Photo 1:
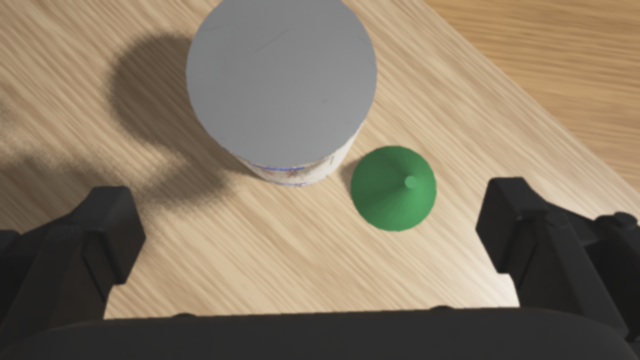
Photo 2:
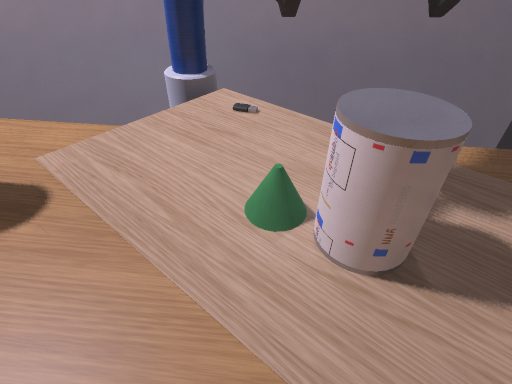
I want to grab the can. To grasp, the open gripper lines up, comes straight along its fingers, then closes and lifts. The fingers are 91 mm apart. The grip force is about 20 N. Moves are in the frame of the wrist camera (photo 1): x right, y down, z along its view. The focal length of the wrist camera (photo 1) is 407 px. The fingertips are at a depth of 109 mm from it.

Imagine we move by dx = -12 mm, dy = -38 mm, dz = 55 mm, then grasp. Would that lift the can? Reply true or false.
true

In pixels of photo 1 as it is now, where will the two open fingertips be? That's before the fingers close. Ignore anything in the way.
(169, 106) and (396, 102)

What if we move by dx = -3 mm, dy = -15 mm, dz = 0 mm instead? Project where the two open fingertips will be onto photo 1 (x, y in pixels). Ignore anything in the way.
(128, 157) and (469, 150)

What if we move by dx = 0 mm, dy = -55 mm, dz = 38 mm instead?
(186, 52) and (439, 48)
